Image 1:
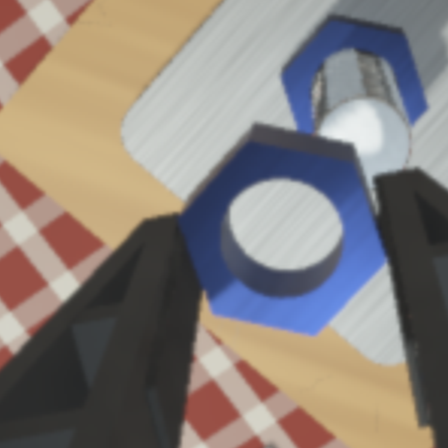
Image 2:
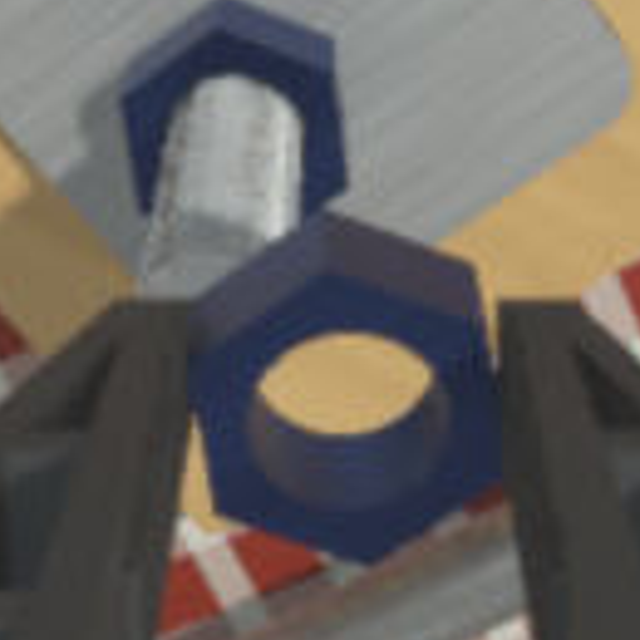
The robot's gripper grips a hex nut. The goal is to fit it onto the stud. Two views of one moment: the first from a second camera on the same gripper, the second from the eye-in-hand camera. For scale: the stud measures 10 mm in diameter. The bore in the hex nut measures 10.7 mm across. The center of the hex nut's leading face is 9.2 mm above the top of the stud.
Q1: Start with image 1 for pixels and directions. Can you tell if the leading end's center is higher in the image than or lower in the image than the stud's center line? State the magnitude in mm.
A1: lower, 5 mm
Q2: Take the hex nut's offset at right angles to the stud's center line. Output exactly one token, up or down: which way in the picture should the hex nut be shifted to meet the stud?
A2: up
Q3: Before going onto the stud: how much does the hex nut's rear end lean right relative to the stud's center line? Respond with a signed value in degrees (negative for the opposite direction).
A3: -2
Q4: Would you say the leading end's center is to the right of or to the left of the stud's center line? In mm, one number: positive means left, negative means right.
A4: +7
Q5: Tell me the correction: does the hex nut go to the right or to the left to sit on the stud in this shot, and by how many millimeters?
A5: To the right, 7 millimeters
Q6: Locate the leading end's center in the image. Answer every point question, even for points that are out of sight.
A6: [287, 214]
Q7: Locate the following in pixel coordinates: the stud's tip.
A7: [363, 144]
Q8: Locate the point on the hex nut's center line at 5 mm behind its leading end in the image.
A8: [284, 229]
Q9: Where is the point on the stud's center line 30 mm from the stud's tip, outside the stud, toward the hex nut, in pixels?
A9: [377, 224]
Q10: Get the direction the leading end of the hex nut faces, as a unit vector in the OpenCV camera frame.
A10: [0.05, -0.24, 0.97]
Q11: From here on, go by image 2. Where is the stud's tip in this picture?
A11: [211, 329]
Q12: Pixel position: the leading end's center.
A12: [343, 351]
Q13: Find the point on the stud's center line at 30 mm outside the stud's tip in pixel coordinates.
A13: [177, 603]
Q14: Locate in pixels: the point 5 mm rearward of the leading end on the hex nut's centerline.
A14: [346, 393]
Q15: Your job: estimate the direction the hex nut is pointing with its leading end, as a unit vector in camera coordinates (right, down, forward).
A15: [-0.03, -0.43, 0.90]
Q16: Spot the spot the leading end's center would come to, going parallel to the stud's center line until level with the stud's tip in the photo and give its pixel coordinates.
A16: [343, 282]
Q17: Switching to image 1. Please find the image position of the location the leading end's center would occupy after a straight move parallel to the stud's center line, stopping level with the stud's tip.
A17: [289, 191]
